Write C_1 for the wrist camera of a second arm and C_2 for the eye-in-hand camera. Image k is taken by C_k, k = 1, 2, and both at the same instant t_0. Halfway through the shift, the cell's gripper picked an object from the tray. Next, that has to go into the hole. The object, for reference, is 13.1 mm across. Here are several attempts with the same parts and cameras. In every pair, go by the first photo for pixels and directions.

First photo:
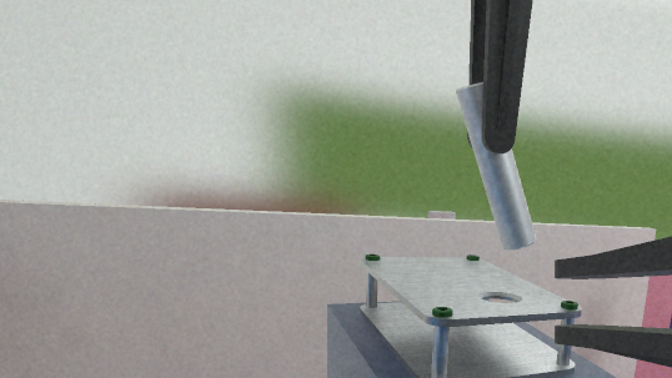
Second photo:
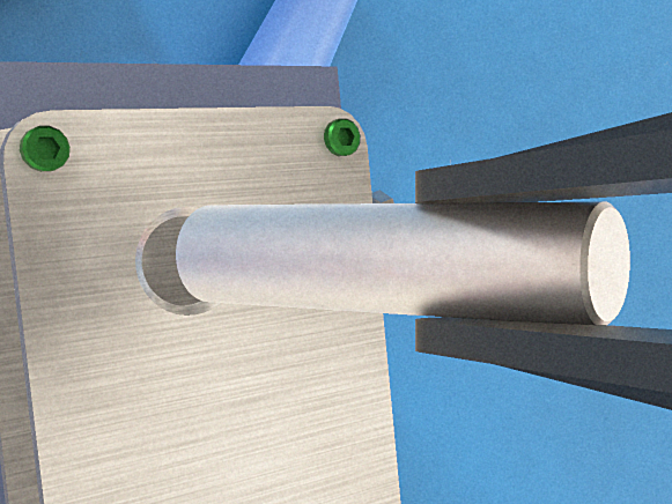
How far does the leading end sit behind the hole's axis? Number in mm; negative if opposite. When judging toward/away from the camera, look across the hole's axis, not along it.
+1
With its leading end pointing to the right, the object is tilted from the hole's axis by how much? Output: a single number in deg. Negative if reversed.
+20.5
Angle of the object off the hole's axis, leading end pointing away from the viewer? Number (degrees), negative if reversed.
+6.8
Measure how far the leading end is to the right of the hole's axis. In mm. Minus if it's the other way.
+6
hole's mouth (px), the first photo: (500, 297)

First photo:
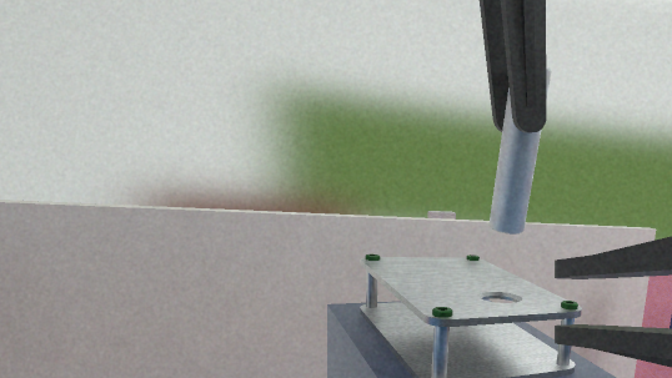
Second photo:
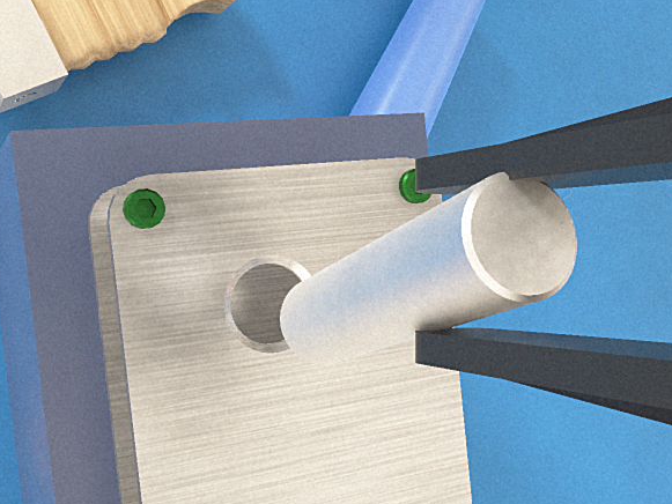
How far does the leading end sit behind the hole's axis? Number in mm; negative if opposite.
+2
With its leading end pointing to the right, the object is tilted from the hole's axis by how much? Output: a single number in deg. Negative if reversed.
-4.2
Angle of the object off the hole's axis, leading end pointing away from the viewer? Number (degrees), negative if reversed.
+10.8
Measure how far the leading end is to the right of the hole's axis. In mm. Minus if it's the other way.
0
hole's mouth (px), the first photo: (500, 297)
